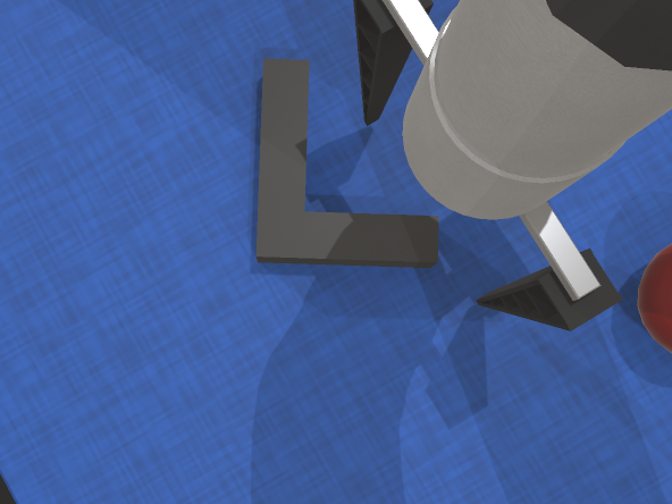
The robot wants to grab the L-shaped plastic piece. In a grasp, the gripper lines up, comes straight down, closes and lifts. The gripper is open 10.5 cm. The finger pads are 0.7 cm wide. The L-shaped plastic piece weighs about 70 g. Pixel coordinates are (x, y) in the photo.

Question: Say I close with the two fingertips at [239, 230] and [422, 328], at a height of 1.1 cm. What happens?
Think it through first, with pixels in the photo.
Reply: Way in: clear.
The fingers overlap it by 0.9 cm from their tips.
They only catch its edge, so the first finger pushes it aside.
Answer: A finger catches its edge, and pushes it aside.
